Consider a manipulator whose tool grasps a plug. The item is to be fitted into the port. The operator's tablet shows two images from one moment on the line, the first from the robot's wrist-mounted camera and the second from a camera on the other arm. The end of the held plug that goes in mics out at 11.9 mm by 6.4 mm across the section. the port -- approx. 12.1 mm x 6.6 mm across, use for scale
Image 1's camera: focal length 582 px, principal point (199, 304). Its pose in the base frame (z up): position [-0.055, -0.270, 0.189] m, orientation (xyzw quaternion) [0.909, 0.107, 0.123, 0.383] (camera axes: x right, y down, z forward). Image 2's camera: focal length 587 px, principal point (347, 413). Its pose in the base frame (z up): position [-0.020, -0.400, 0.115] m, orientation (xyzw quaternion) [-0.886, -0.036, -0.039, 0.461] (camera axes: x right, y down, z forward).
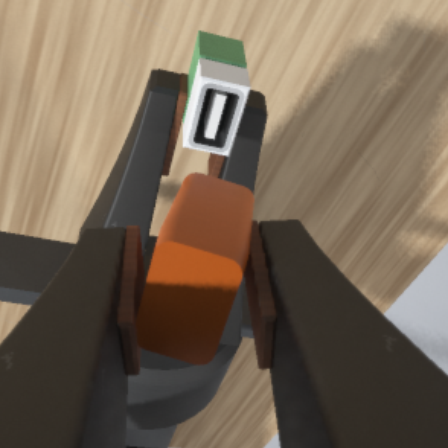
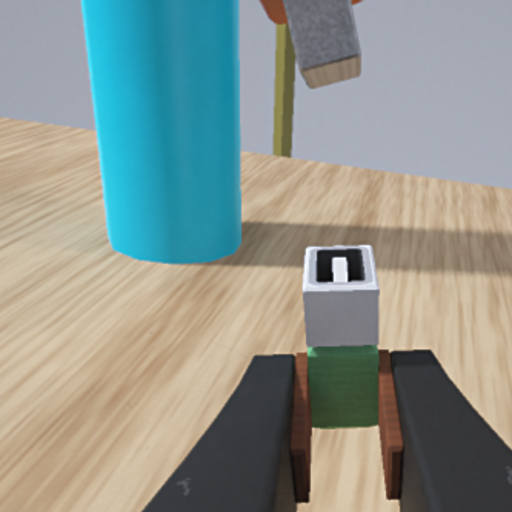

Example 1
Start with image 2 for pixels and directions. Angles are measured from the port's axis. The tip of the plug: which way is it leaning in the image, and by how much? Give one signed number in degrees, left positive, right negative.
-12°
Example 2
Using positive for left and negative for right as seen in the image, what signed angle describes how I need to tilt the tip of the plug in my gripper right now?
12°
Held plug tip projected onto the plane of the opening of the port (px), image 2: (339, 279)
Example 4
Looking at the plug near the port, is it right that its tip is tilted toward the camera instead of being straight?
Yes
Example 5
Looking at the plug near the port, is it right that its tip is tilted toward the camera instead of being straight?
Yes
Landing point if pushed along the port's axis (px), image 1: (208, 141)
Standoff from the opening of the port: 23.6 mm
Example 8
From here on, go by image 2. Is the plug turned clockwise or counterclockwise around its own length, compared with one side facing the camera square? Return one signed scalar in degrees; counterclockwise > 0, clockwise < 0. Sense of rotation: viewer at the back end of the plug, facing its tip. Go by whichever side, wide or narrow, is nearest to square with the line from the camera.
0
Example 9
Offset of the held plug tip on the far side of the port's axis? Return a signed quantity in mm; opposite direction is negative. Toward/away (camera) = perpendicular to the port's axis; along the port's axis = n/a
-5.1
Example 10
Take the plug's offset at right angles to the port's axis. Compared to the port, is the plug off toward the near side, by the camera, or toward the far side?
Toward the near side, 5.1 mm.
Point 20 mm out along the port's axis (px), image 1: (219, 176)
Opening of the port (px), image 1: (215, 119)
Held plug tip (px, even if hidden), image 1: (212, 211)
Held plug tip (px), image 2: (333, 74)
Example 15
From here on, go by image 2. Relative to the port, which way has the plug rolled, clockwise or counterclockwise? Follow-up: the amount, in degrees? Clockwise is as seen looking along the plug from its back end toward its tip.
Clockwise, 1°
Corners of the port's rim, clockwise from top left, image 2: (316, 249), (361, 248), (365, 281), (315, 283)
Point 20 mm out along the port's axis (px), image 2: (334, 104)
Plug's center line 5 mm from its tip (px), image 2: (321, 21)
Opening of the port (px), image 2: (339, 264)
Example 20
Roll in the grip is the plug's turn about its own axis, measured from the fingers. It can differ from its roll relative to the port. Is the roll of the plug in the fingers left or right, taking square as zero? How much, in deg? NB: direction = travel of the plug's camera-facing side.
Left, 18°
